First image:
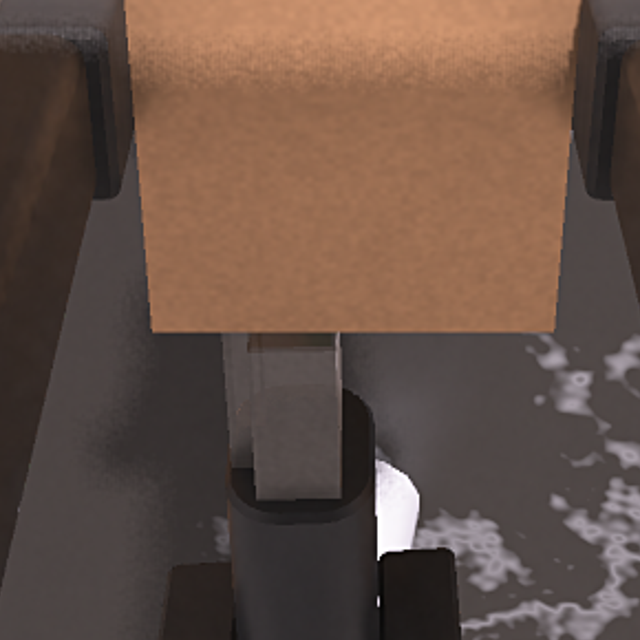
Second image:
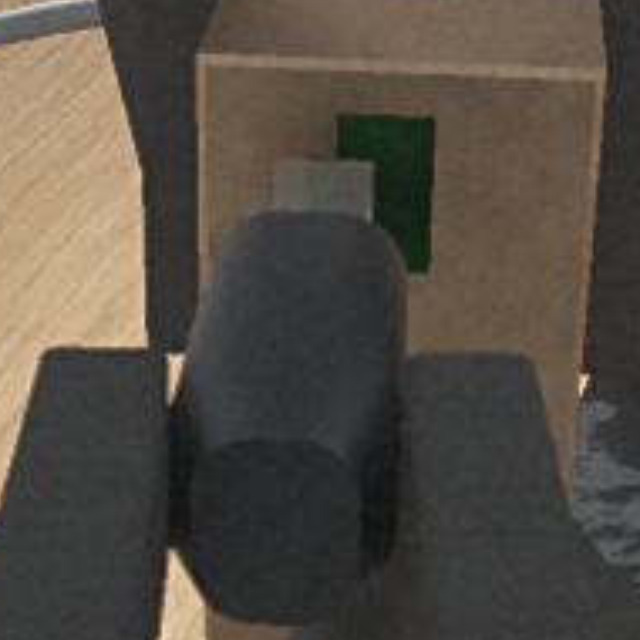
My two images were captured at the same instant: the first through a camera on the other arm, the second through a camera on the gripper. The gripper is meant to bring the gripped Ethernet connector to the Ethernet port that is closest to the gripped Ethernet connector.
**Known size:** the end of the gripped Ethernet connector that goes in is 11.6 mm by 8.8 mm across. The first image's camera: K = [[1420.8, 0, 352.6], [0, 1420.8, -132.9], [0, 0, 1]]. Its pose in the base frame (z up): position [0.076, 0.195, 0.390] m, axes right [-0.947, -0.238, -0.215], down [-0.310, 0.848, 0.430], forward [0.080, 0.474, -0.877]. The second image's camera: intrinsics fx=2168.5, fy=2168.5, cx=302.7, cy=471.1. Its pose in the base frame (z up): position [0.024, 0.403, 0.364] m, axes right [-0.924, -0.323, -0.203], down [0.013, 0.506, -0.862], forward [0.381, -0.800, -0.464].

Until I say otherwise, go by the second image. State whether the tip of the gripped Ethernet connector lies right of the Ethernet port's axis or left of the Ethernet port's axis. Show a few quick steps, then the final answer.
Tip at (322, 240), Ethernet port at (384, 195)
Gap along the axis ≈ 6.1 mm
Pushed straight in, it lands at (329, 206)
Its miss has a component of 52.5 px left
Scale that way ≈ 14.27 px/mm
Offset = 52.5 / 14.27 = 3.7 mm
Answer: Left
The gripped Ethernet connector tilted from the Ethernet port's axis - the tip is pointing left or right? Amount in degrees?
Left, 1 degree
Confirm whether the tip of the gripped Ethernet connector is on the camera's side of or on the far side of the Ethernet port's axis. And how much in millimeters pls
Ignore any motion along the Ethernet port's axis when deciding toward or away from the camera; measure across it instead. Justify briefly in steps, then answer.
The second image: tip at (322, 240), Ethernet port at (384, 195)
The first image: tip at (293, 297), Ethernet port at (342, 245)
Let g be the gap along the axis, d the offset away from the second image's camera, and s the offset to the right in the second image
s ≈ -3.7 mm
In the second image it looks 3.6 mm out along the axis: 0.38 g + 0.92 d + 0.03 s = 3.6
In the first image it looks 3.9 mm out along the axis: 0.75 g - 0.65 d - 0.08 s = 3.9
Solving: g = 6.1 mm, d = 1.5 mm
Answer: Far side, 1.5 mm
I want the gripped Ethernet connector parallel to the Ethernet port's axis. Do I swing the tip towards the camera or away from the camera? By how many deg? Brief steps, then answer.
Tip at (322, 240)
30 mm back along its center line: (292, 423)
If it were straight, that would be at (278, 454)
The difference has a component of 32.2 px towards the camera
At about 15.73 px/mm, that's 32.2 / 15.73 = 2.0 mm
Its back end leans asin(2.0 / 30) = 4° that way, so its tip points away from the camera
Answer: Towards, 4 degrees
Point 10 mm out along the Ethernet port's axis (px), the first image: (343, 344)
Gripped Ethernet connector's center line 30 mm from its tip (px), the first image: (307, 579)
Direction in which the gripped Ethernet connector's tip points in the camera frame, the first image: [-0.02, -0.92, -0.38]
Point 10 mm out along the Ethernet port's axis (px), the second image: (375, 252)
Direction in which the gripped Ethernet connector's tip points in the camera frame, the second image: [0.06, -0.43, 0.90]
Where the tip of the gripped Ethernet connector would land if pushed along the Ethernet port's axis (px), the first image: (292, 236)
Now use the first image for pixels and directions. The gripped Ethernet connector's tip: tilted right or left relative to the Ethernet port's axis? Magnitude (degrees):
Left, 1 degree
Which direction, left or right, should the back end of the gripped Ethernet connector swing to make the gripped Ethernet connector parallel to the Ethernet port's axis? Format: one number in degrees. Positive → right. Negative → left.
-1
